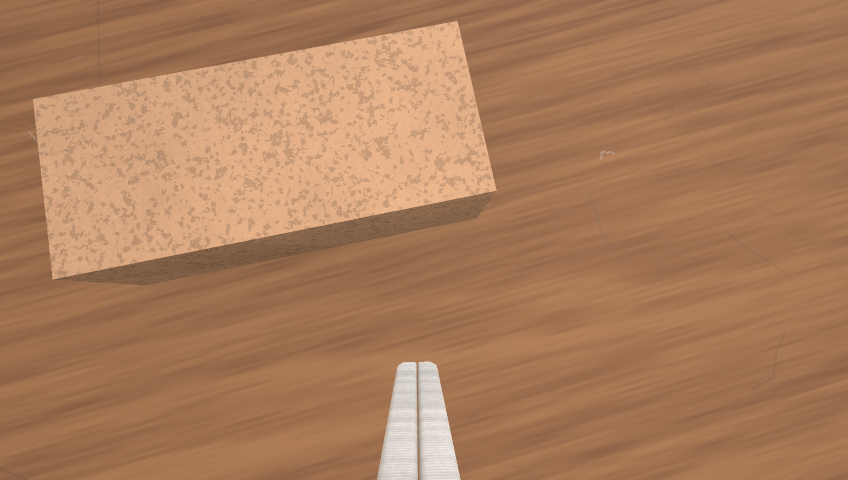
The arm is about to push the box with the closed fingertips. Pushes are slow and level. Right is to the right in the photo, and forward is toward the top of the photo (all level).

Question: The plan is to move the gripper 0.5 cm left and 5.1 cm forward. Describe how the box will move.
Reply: It slides, and turns counterclockwise by about 25° (seen from above).

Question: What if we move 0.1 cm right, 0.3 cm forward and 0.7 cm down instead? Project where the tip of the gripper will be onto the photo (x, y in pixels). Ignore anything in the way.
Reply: (420, 356)

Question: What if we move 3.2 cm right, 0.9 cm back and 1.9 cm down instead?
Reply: (550, 402)

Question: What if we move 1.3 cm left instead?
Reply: (354, 374)

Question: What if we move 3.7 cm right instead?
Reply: (593, 373)
